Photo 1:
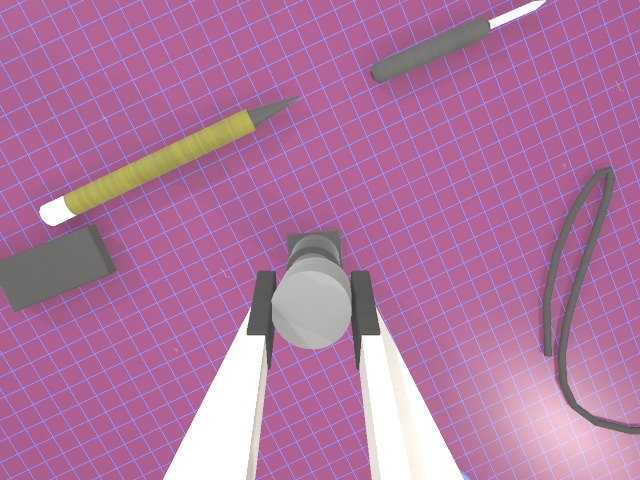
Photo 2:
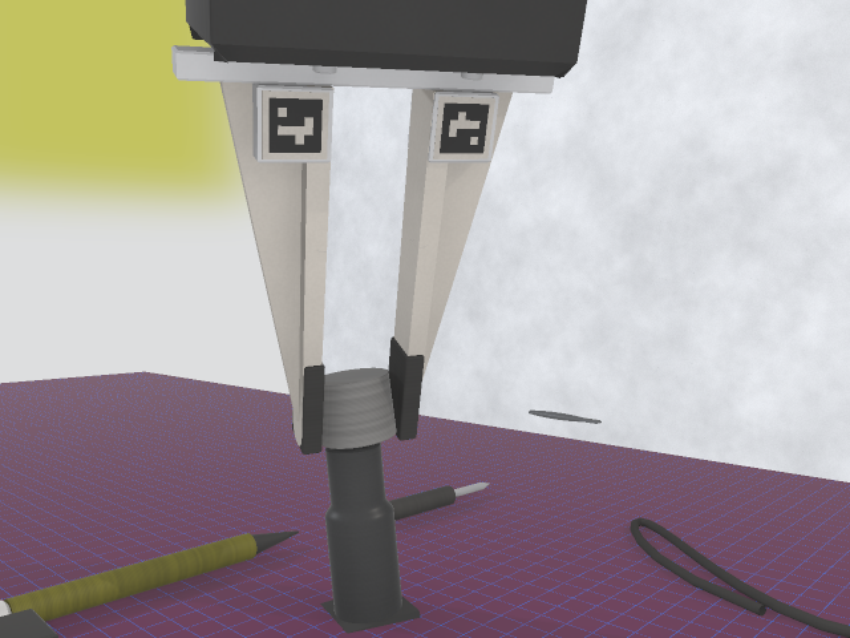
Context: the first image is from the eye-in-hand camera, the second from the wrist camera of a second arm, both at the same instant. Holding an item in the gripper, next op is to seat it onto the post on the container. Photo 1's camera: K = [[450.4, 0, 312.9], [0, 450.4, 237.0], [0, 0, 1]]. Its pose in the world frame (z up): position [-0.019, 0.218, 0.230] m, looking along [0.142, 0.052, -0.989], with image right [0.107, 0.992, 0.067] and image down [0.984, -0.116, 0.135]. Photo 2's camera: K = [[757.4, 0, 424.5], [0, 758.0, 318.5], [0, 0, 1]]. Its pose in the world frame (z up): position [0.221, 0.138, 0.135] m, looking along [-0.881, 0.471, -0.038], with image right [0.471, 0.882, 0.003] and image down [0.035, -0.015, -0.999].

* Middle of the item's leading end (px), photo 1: [315, 292]
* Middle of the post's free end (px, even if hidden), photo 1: [310, 287]
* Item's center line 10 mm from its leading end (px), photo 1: [313, 301]
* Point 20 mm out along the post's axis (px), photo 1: [308, 306]
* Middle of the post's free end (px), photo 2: [353, 444]
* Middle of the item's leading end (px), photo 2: [358, 437]
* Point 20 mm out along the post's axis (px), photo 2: [346, 377]
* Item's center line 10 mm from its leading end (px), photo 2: [353, 403]
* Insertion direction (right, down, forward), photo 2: [0.09, 0.99, 0.08]
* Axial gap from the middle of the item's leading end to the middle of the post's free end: 2 mm
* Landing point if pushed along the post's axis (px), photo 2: [359, 444]
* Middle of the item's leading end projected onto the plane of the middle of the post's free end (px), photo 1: [315, 290]
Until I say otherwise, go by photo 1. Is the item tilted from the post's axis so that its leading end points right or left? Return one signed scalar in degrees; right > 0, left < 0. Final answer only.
2.9
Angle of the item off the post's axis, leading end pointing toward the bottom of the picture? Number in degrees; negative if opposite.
-1.0
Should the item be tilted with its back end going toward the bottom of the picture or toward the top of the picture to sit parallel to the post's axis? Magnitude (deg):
Up, 1.0°
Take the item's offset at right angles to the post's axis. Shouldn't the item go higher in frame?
Yes
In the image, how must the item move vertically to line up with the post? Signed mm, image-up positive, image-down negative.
+1 mm
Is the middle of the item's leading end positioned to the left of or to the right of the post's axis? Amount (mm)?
Right, 2 mm
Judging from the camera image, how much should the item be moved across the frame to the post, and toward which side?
2 mm toward the left
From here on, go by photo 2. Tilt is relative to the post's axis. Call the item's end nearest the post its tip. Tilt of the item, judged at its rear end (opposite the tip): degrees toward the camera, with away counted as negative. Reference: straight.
1.7°
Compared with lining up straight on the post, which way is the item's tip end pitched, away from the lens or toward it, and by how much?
Away from the lens, 1.7°
